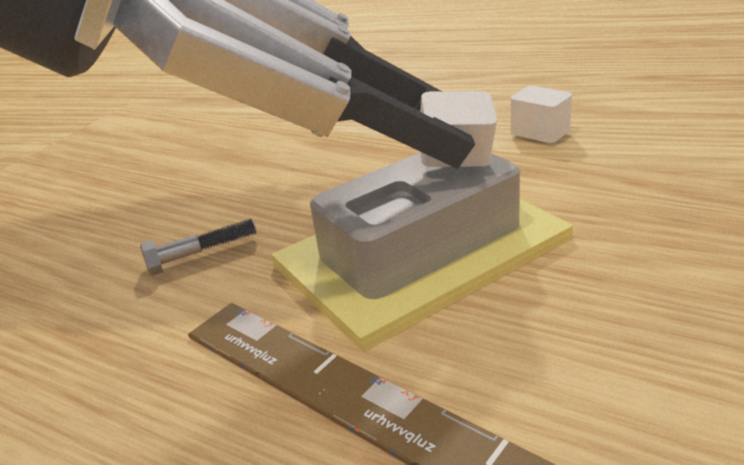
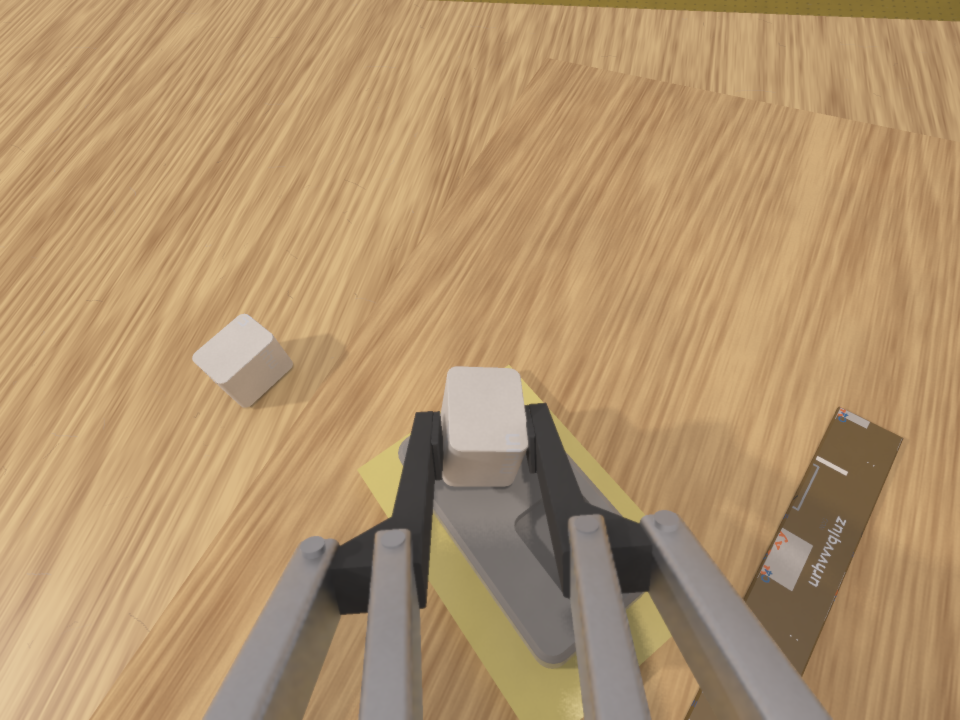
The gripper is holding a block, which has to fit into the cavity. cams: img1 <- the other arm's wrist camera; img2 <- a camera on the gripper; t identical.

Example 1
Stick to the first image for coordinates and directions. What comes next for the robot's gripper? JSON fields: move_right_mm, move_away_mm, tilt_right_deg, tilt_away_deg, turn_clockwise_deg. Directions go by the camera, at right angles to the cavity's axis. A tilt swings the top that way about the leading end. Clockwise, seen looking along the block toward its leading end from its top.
{"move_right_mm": -26.0, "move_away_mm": -24.9, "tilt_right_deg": -7, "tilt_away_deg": 14, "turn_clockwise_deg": -33}
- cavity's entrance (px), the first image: (387, 201)
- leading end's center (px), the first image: (453, 150)
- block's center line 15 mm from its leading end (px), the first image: (457, 118)
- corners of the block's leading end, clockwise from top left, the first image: (417, 134), (482, 133), (490, 166), (422, 167)
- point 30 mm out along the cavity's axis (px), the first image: (379, 125)
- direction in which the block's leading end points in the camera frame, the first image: [-0.01, 0.70, 0.71]
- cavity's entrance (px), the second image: (570, 538)
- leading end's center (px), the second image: (476, 444)
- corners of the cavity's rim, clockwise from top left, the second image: (509, 523), (567, 477), (634, 555), (573, 607)
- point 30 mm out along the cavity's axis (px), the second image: (575, 506)
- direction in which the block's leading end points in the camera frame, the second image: [-0.15, 0.61, 0.78]
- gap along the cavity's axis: 6 mm
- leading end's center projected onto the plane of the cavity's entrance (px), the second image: (478, 452)
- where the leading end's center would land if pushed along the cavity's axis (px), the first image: (454, 164)
